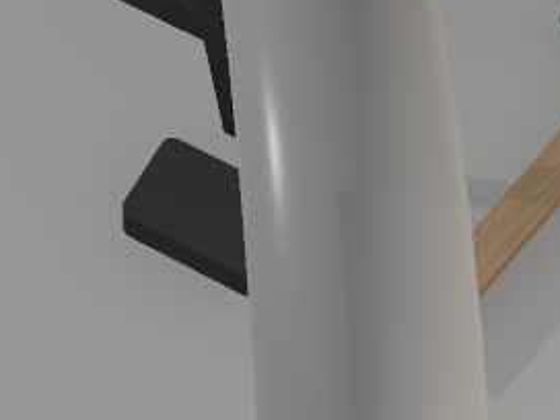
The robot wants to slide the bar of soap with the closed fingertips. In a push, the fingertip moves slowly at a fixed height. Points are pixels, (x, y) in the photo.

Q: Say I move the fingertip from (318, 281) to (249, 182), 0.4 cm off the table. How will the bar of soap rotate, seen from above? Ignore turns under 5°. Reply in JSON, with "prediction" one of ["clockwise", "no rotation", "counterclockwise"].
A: {"prediction": "counterclockwise"}
